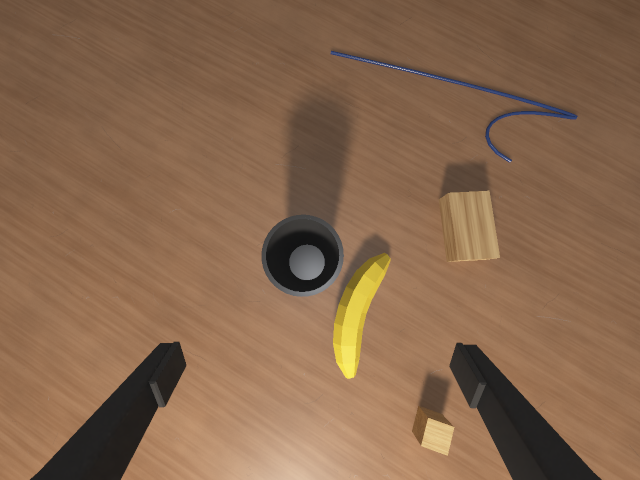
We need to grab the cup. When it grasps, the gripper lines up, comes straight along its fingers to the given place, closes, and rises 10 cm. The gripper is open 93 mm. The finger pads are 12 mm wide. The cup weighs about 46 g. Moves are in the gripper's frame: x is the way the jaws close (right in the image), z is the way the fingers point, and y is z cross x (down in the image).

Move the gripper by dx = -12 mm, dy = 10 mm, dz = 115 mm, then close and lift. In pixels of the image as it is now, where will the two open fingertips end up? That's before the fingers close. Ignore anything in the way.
[240, 236] and [365, 237]

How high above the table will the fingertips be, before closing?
90 mm

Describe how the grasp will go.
The fingers miss it, and close on air.

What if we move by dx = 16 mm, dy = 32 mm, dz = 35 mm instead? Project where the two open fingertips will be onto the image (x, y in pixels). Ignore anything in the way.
[258, 342] and [439, 342]

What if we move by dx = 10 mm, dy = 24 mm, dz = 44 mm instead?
[250, 318] and [424, 319]

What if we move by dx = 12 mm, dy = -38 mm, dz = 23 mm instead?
[223, 226] and [479, 228]

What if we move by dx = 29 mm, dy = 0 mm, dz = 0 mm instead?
[267, 353] and [534, 354]

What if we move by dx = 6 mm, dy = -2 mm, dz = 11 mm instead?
[211, 326] and [455, 327]

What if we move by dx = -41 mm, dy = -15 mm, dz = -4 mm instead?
[34, 329] and [337, 331]

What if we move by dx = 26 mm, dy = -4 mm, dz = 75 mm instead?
[284, 245] and [442, 245]
